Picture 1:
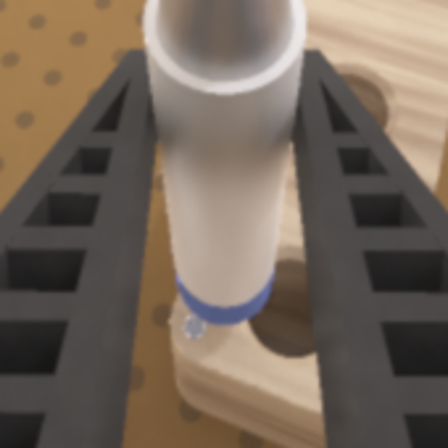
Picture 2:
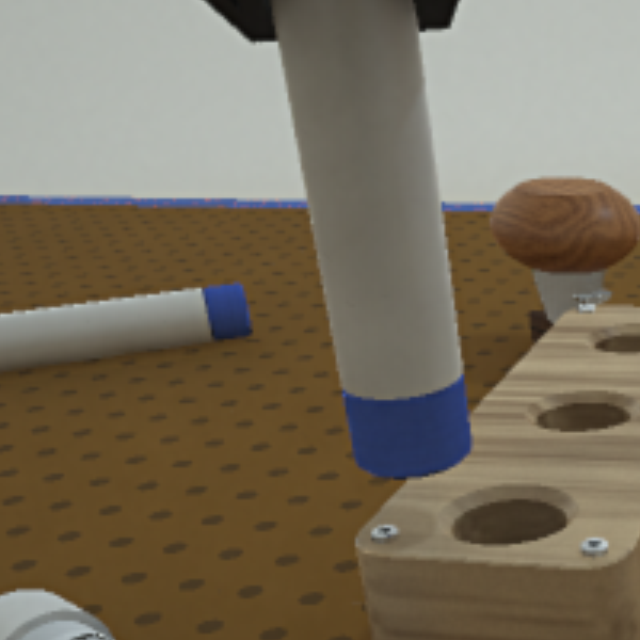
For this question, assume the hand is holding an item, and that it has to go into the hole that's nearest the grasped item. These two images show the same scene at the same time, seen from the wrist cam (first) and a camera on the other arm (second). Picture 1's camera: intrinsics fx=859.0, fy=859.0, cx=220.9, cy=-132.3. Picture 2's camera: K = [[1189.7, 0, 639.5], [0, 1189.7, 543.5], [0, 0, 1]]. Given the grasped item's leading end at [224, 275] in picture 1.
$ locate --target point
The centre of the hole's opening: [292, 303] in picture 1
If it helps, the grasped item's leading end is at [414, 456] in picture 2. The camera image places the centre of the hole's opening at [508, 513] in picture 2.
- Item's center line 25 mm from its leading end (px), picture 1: [224, 229]
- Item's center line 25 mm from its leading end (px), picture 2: [390, 302]
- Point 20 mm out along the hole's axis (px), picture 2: [496, 396]
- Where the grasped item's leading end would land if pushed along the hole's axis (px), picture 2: [423, 516]
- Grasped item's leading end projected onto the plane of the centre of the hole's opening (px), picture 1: [223, 293]

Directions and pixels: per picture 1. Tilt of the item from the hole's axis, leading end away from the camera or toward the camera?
Away

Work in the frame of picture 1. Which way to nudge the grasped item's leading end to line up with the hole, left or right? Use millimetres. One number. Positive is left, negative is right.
-13.8

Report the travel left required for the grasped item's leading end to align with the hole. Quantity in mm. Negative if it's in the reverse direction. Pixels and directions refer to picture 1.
-13.8

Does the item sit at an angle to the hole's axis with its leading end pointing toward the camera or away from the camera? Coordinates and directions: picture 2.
Away
